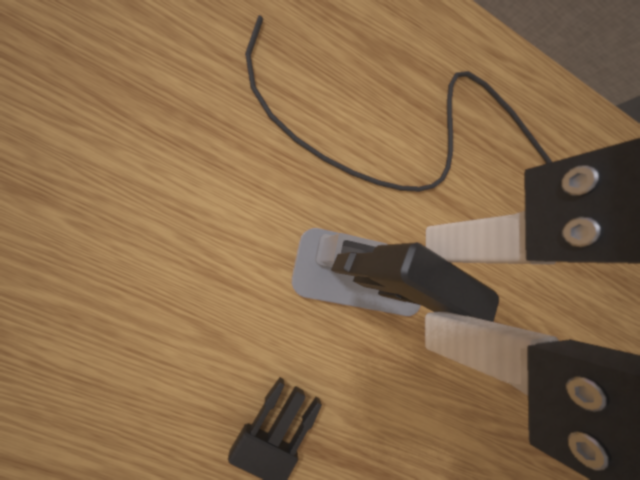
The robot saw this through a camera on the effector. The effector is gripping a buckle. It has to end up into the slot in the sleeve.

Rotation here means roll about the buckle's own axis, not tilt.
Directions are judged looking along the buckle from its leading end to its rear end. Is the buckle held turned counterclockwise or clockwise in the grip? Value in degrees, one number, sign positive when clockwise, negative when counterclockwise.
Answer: -24
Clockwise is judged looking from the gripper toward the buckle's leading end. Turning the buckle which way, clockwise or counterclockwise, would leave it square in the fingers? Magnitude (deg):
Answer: Counterclockwise, 24 deg
